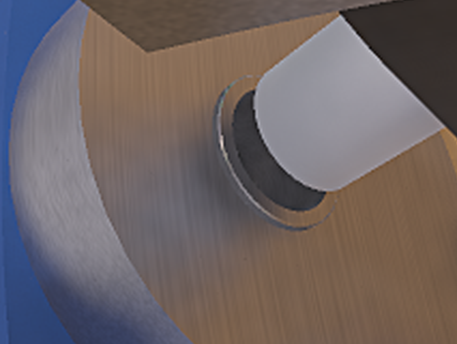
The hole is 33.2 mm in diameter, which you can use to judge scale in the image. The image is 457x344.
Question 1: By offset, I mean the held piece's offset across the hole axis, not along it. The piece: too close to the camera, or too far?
Too close
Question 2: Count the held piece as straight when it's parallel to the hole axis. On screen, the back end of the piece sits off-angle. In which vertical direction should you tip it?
Down
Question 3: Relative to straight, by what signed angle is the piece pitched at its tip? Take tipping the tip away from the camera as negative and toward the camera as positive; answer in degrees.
-3.0°
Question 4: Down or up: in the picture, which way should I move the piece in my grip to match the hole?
down
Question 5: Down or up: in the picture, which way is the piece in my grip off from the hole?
up
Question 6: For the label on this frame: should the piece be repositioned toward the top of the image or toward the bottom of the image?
Bottom
